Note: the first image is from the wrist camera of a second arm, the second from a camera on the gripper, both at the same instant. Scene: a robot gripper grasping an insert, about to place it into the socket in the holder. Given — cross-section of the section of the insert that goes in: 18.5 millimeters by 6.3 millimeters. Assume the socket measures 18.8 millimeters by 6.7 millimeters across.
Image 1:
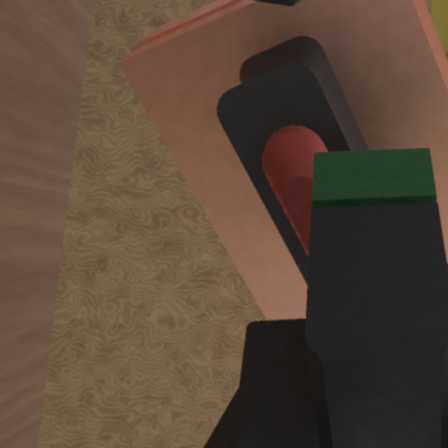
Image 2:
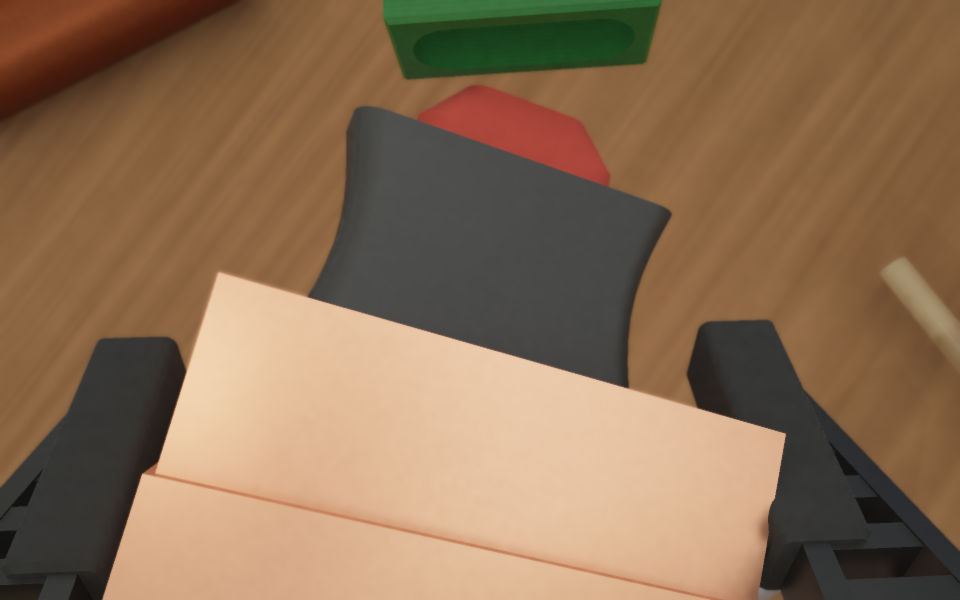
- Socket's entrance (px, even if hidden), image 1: (376, 246)
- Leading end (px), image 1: (319, 229)
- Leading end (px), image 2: (525, 110)
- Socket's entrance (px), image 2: (523, 45)
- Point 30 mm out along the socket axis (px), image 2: (540, 399)
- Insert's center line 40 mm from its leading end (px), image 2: (413, 555)
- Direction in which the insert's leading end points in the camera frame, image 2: [0.24, -0.95, 0.18]
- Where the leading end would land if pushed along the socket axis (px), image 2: (523, 77)
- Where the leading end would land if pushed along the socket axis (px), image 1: (318, 250)

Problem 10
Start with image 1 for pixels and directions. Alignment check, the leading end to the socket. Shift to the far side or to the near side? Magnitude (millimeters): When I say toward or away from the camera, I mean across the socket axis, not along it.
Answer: 0 mm

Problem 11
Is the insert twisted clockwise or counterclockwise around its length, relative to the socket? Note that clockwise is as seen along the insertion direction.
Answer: Clockwise

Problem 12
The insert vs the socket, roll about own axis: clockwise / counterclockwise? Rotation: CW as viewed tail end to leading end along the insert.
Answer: Clockwise

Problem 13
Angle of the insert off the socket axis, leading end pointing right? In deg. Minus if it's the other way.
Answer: 0

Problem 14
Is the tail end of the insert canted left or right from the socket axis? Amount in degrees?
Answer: 0°

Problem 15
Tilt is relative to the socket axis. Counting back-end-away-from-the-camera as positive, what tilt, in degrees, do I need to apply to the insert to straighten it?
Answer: -16 degrees

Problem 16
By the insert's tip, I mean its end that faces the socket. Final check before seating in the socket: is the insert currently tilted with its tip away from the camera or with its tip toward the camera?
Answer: It is tilted with its tip 16° toward the camera.

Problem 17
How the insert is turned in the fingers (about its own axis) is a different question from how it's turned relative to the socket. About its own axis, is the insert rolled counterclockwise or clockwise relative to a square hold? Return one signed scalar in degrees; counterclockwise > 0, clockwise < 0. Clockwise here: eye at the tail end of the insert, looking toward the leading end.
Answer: -14
